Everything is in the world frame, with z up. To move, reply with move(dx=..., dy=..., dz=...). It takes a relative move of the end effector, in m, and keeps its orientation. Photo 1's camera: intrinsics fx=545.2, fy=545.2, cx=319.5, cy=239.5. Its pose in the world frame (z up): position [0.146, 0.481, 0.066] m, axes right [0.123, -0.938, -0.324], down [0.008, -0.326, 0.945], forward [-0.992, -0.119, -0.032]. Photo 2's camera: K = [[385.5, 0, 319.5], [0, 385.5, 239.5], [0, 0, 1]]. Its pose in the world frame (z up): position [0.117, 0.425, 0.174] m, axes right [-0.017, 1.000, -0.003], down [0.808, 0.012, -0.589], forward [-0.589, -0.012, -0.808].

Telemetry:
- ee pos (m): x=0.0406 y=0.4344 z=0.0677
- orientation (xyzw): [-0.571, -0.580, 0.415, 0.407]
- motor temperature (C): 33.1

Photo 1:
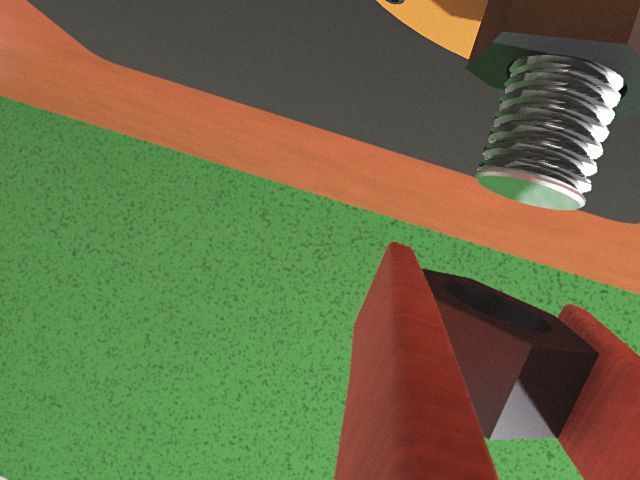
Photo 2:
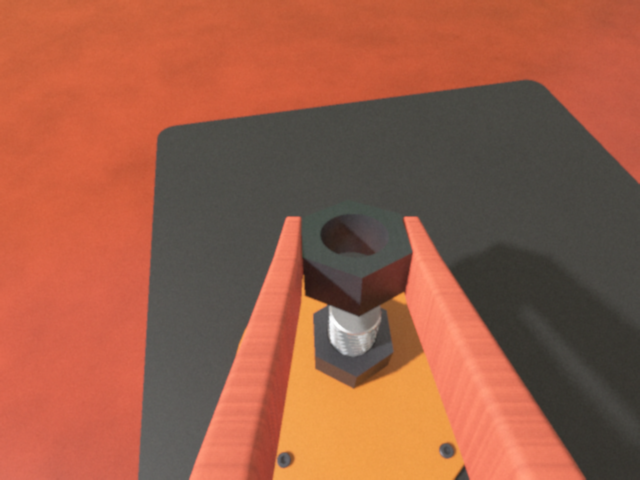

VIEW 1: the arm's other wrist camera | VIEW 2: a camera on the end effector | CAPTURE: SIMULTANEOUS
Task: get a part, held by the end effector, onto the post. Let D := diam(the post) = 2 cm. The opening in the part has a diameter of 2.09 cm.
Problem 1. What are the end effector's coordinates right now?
x=0.0406 y=0.4344 z=0.0677
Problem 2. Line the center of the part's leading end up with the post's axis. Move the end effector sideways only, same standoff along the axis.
move(dx=0.0030, dy=0.0026, dz=0.0000)
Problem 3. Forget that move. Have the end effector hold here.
move(dx=0.0000, dy=0.0000, dz=0.0000)
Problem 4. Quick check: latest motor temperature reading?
33.1 C
